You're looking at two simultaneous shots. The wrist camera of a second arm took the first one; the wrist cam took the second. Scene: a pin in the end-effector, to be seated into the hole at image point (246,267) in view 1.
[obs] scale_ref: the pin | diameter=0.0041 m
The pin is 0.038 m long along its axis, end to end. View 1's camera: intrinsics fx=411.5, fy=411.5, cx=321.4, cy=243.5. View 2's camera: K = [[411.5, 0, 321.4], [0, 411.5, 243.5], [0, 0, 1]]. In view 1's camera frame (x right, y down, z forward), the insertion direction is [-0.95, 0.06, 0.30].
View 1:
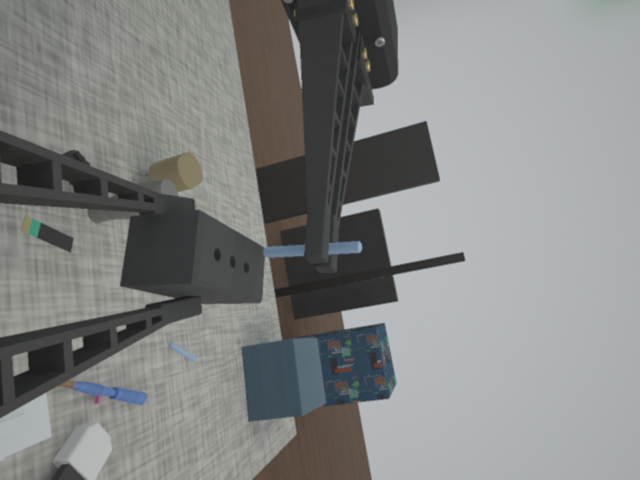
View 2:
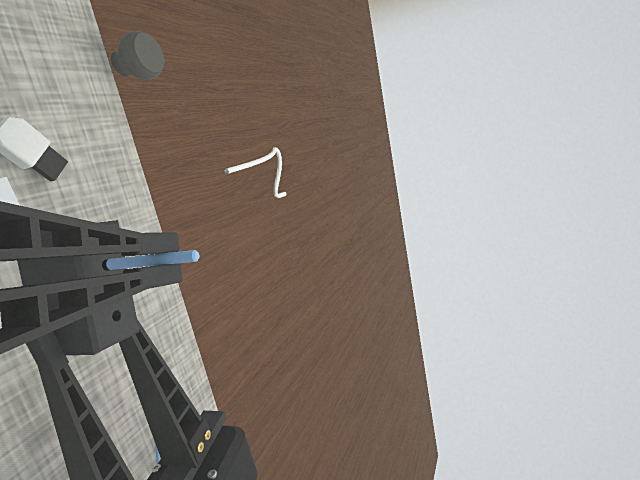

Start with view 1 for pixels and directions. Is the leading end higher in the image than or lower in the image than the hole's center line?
Higher
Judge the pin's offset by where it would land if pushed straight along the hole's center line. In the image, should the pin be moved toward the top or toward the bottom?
Bottom
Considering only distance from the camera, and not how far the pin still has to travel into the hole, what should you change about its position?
Move it closer to the camera
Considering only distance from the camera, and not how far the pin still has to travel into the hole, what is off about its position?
It is too far from the camera
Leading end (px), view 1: (264, 252)
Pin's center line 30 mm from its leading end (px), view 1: (339, 248)
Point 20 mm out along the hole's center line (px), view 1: (295, 265)
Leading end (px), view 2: (109, 264)
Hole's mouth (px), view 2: (106, 265)
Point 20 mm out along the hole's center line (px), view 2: (149, 260)
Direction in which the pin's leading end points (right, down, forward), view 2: [-0.95, 0.09, 0.29]
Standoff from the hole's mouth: 6.8 mm
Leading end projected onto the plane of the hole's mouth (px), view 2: (94, 265)
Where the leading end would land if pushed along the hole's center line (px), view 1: (248, 253)
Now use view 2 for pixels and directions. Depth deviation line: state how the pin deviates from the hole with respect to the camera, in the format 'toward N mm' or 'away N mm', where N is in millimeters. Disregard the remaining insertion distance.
toward 5.8 mm
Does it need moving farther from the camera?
Yes.
